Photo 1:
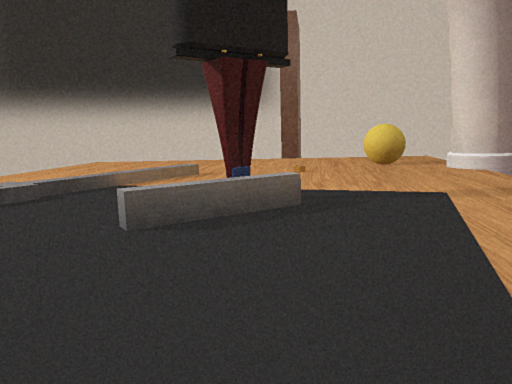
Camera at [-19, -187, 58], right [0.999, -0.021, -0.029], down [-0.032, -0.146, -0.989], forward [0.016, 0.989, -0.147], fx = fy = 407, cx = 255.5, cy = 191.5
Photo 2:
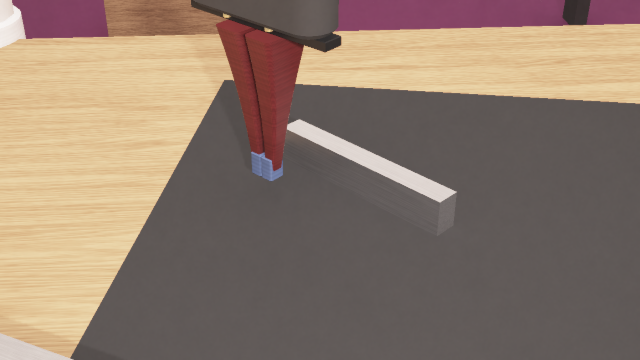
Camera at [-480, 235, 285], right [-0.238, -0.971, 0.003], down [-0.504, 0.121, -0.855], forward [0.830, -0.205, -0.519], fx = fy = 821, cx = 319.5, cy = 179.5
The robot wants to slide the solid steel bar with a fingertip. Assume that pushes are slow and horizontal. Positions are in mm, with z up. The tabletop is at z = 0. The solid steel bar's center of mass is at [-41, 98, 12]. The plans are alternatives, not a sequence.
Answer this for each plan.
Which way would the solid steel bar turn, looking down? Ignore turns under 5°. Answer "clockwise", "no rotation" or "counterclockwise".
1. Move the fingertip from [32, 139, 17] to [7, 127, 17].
no rotation
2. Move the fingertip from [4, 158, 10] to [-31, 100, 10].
clockwise
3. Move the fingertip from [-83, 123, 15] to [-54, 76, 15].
counterclockwise
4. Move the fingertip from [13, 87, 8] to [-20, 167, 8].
counterclockwise
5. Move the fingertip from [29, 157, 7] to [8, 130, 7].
no rotation
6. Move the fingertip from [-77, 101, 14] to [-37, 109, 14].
no rotation
